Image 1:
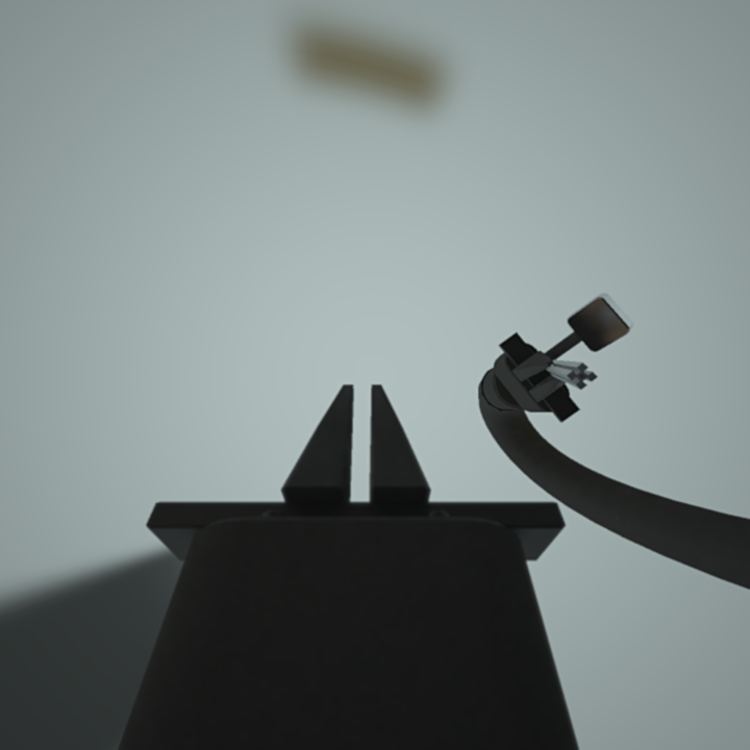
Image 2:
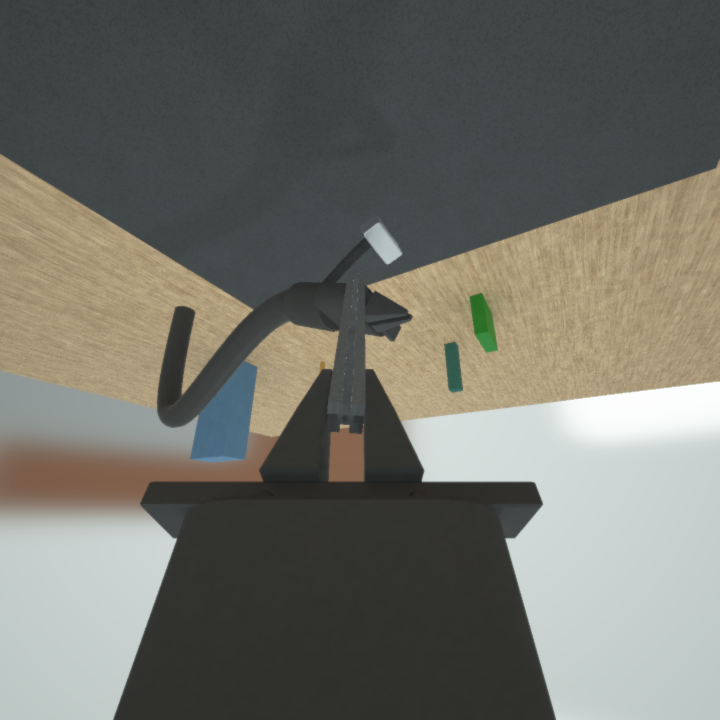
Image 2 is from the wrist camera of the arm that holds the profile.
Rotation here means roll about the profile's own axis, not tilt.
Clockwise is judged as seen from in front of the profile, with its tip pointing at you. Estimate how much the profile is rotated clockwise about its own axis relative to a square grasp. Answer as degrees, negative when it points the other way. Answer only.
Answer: -5
